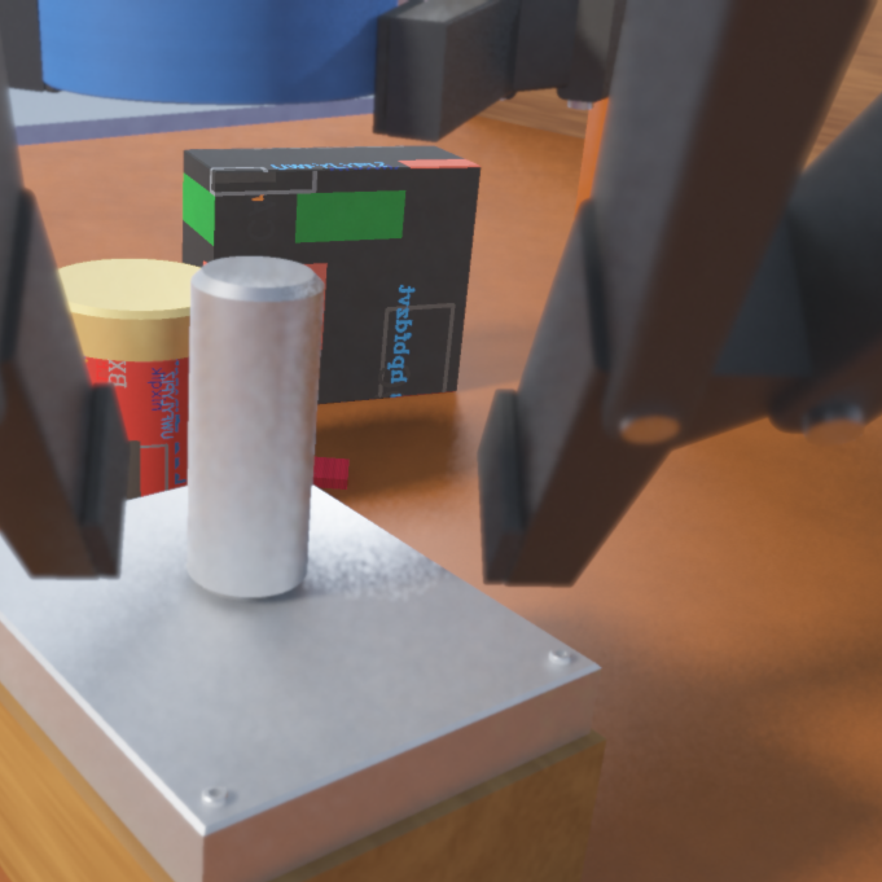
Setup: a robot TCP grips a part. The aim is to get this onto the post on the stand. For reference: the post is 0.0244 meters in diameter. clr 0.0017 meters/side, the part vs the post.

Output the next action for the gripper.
Shift the part 7 mm to the right and 17 mm away from the viewer. Then slide it straight on.

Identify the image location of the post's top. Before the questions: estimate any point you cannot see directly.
(258, 271)

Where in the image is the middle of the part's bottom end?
(220, 80)

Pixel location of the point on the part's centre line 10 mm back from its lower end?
(219, 13)

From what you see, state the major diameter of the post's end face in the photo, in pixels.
112 px

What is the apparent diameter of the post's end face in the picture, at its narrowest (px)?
31 px

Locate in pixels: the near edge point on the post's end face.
(258, 287)

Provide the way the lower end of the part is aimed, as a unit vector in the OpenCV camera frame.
[-0.02, 0.91, 0.42]

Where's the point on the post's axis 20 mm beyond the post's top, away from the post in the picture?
(262, 159)

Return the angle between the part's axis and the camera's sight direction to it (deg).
83°

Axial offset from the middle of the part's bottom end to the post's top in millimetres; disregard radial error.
35 mm

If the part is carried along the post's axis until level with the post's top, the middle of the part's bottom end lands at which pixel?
(215, 296)
